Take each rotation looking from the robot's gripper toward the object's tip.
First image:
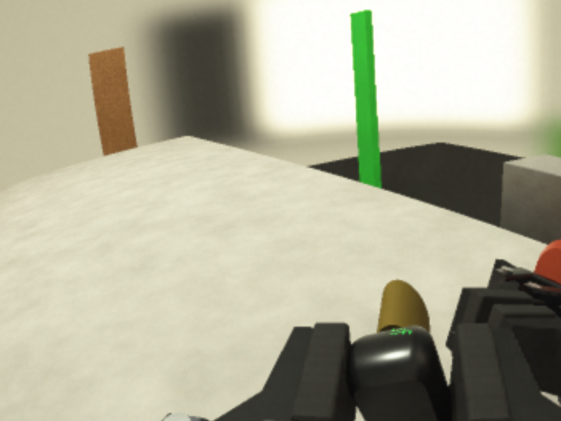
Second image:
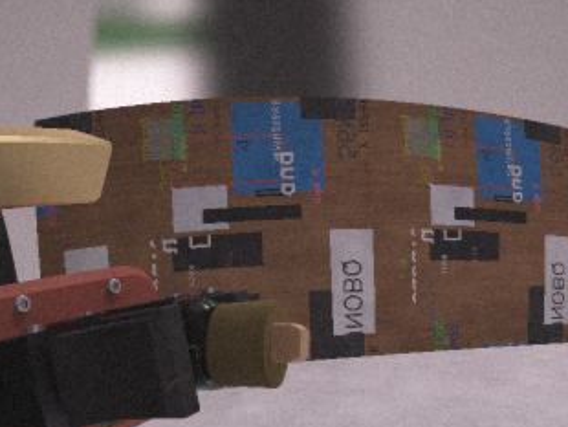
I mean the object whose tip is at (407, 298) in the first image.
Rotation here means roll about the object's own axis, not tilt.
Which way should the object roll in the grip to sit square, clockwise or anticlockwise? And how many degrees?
17° clockwise
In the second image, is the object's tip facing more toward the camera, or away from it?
Toward
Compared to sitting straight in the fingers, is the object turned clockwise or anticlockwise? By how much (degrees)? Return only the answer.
17° anticlockwise
